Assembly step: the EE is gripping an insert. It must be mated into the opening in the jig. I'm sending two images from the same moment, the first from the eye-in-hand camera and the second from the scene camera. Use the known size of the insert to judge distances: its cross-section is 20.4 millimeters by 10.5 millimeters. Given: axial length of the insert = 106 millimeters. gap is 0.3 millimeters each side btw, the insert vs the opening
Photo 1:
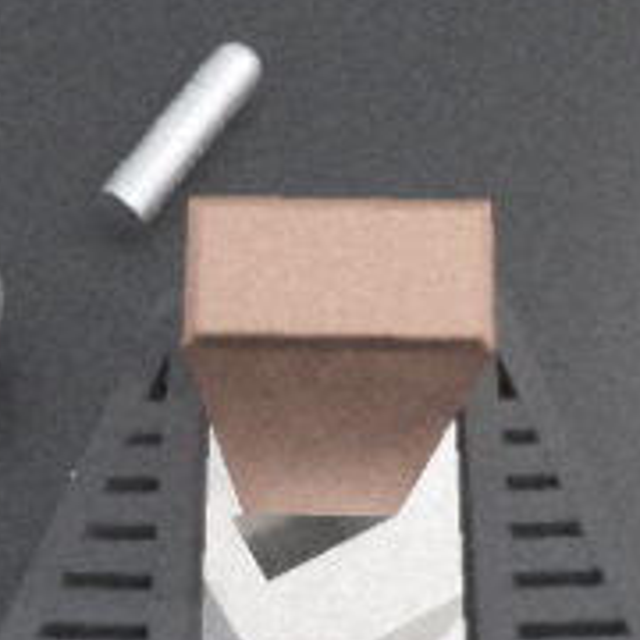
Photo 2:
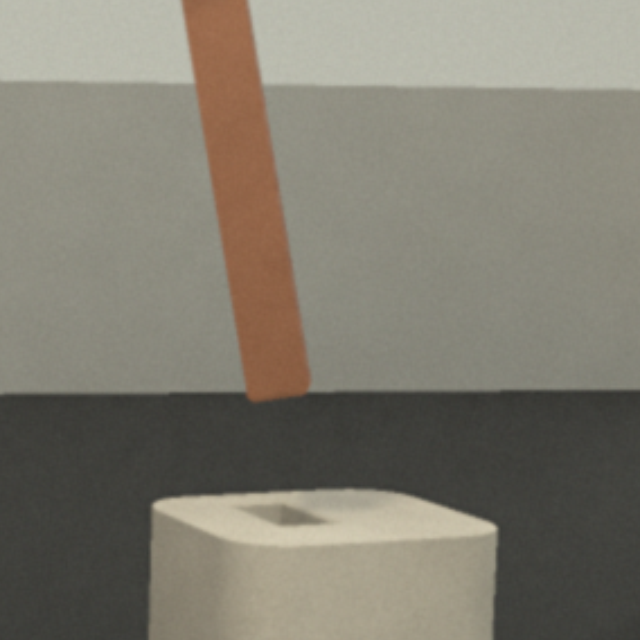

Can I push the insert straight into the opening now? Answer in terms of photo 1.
No. Tilt the insert's top 12° away from the camera, pivoting on its tip. Turn it 30° counterclockwise, as seen from its top. Move the insert 1 mm away from the camera. Then slide it straight in.

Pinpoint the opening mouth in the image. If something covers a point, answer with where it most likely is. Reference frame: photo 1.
(312, 516)

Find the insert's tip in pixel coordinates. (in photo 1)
(320, 476)

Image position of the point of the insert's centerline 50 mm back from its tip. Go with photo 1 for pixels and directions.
(326, 413)

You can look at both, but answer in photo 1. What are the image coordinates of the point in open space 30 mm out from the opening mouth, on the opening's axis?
(330, 447)

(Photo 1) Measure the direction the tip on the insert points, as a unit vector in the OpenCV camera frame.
[0.01, 0.34, 0.94]

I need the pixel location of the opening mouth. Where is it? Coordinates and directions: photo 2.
(282, 512)

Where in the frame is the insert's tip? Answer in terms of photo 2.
(281, 394)

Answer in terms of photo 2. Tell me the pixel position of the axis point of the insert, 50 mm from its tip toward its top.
(234, 113)

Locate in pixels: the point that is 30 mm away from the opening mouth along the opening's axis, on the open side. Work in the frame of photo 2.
(287, 343)

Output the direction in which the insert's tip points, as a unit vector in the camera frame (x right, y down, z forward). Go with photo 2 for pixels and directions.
[0.17, 0.99, 0.01]

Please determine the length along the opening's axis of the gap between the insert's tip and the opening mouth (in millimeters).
21 mm

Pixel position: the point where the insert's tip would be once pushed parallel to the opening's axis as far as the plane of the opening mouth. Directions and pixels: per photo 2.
(277, 512)

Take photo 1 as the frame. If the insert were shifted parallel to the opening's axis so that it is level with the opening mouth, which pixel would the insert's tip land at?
(308, 522)
